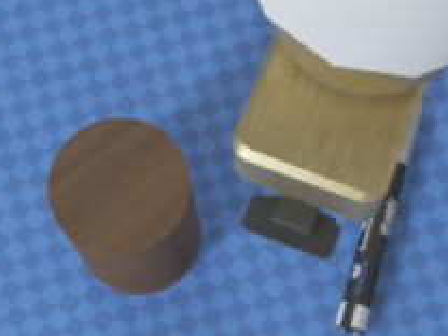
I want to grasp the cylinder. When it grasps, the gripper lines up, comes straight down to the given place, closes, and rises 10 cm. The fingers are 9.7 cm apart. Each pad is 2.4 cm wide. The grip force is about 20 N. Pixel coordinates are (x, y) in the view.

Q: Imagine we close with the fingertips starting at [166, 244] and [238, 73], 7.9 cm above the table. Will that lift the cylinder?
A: No
